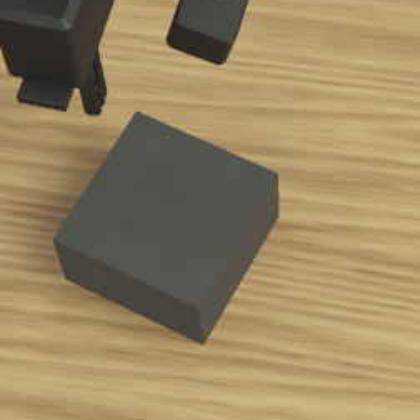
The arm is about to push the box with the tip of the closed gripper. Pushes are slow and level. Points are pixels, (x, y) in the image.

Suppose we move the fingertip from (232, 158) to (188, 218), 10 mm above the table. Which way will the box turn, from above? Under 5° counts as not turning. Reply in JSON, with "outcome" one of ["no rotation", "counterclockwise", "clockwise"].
{"outcome": "no rotation"}

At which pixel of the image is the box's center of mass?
(169, 227)

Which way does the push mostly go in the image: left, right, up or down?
down
